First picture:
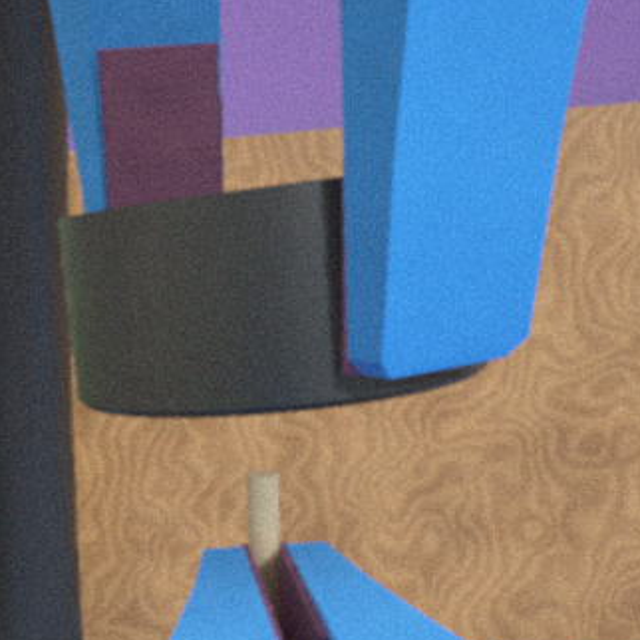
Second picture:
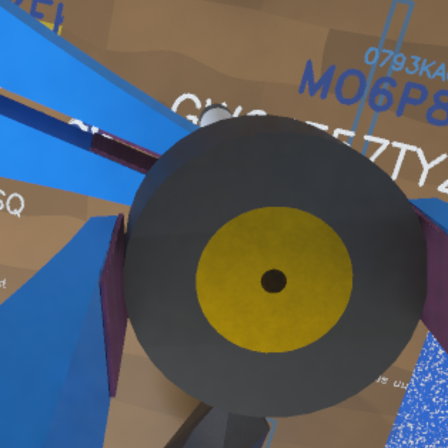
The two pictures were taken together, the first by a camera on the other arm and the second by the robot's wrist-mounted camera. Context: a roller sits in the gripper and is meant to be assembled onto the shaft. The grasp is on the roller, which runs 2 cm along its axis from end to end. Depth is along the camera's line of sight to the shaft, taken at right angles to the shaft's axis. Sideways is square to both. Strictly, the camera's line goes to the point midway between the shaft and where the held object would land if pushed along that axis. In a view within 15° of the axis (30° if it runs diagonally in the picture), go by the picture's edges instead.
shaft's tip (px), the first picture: [261, 473]
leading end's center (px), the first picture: [274, 381]
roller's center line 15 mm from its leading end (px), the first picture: [267, 244]
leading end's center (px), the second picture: [253, 241]
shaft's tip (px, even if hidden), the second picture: [248, 214]
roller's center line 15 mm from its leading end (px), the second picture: [267, 269]
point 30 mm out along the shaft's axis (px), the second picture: [266, 267]
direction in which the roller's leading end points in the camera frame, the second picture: [0.07, -0.23, 0.97]
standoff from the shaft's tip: 10.4 mm
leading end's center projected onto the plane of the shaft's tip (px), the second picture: [248, 225]
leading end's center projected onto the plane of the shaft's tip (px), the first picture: [276, 470]
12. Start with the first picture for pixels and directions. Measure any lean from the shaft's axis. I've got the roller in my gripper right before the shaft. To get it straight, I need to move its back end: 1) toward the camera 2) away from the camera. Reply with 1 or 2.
1
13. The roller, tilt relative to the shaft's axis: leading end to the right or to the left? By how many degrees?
2° right
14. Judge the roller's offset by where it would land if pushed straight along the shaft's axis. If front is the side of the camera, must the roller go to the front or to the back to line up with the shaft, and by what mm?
To the front, 1.1 mm.
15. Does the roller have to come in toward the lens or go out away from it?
in
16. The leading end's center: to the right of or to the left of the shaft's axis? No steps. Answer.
right
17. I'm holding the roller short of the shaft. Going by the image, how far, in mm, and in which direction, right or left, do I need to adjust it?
1.7 mm, left
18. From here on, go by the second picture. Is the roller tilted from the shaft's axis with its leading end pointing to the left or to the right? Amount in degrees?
3° left
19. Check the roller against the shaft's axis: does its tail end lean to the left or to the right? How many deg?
3° right
